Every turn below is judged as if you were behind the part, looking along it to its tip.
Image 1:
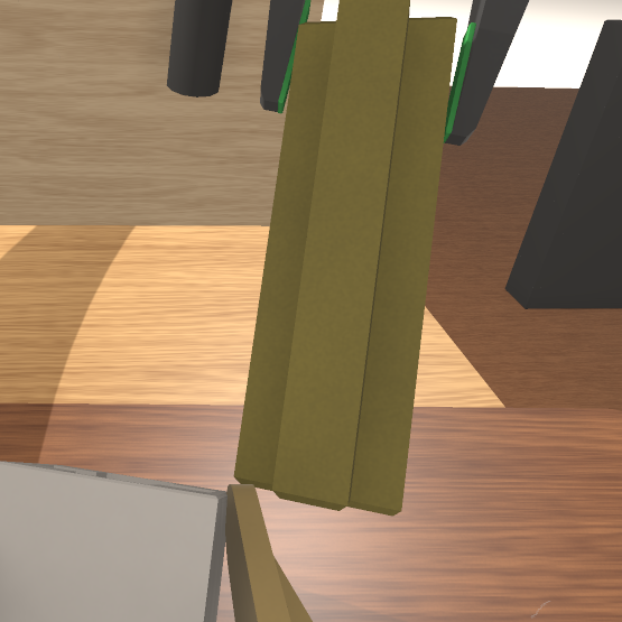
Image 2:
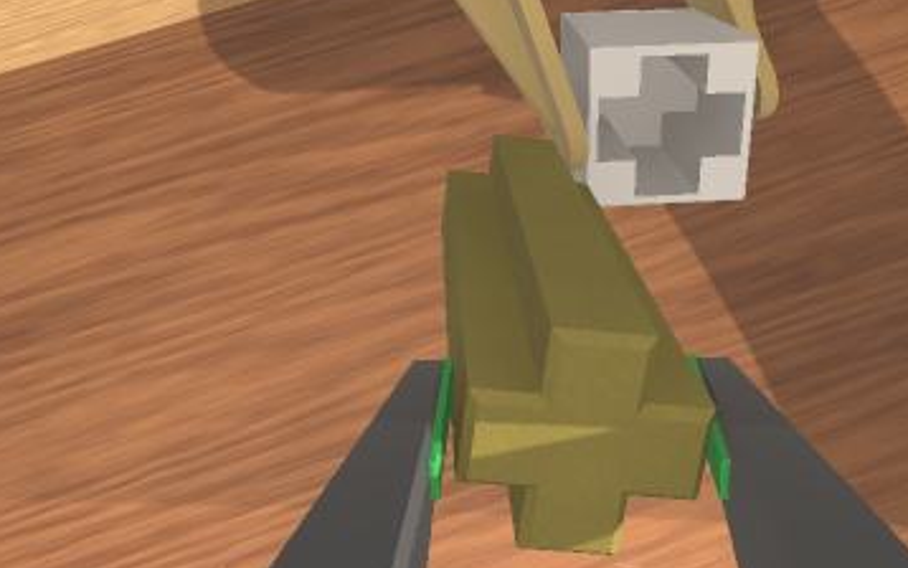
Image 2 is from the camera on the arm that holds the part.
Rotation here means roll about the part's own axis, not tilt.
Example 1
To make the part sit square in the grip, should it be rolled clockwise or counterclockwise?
Counterclockwise
